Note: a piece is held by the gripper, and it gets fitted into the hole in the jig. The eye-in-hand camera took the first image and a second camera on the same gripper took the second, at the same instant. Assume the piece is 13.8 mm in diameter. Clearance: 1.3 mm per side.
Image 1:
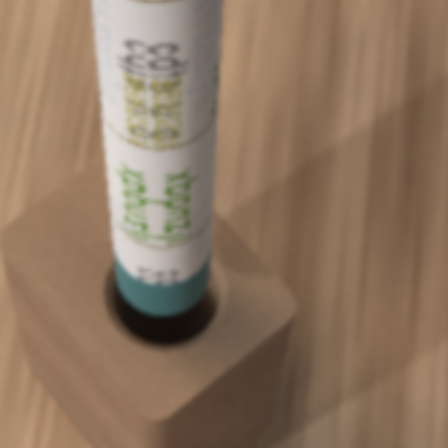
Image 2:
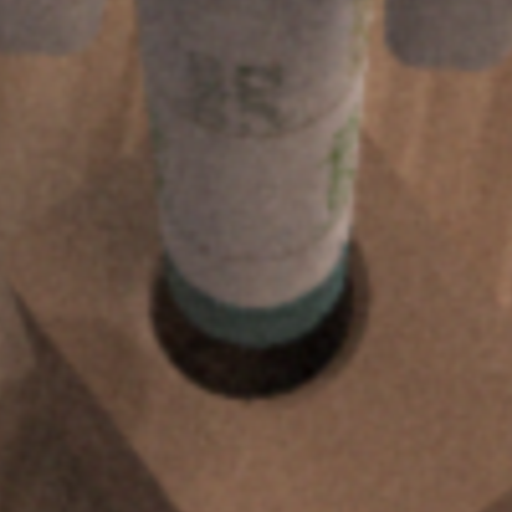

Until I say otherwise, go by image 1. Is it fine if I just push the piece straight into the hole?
Yes. It's lined up and straight, so slide it straight in.
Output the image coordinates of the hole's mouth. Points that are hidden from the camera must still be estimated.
x=166, y=291
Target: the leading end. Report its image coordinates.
x=163, y=273
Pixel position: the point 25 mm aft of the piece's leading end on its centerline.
x=161, y=199
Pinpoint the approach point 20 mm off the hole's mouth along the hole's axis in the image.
x=166, y=237
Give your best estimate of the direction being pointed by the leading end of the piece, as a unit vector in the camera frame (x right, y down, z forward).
[0.02, 0.48, 0.88]
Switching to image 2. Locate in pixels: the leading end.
x=255, y=261
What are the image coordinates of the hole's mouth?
x=250, y=296
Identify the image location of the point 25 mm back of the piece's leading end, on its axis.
x=254, y=163
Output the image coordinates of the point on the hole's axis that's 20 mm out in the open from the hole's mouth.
x=248, y=224
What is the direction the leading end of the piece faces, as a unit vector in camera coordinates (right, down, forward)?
[0.02, 0.24, 0.97]
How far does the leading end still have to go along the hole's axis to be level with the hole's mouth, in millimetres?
8 mm
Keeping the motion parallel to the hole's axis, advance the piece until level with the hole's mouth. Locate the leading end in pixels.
x=256, y=289
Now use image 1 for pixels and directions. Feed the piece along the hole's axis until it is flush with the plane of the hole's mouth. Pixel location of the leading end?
x=163, y=295
